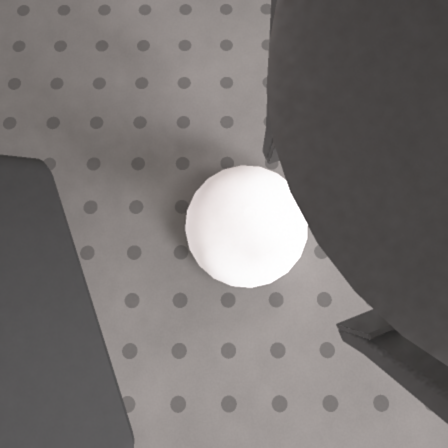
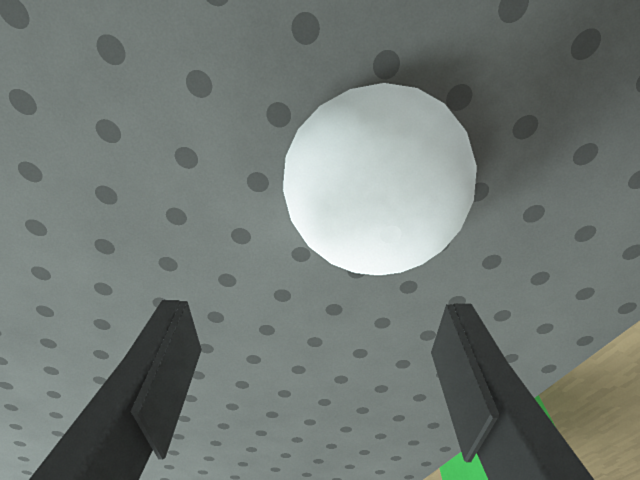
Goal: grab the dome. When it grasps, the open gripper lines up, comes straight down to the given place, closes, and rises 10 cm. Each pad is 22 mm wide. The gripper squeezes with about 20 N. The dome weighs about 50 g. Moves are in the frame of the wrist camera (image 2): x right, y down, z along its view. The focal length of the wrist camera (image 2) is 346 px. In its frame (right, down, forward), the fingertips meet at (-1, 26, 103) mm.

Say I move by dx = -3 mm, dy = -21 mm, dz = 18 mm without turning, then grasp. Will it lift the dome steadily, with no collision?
No

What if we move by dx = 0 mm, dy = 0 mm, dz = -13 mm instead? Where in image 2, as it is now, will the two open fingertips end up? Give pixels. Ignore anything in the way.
(177, 338) and (454, 341)

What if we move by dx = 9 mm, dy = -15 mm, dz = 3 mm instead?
(228, 274) and (462, 277)
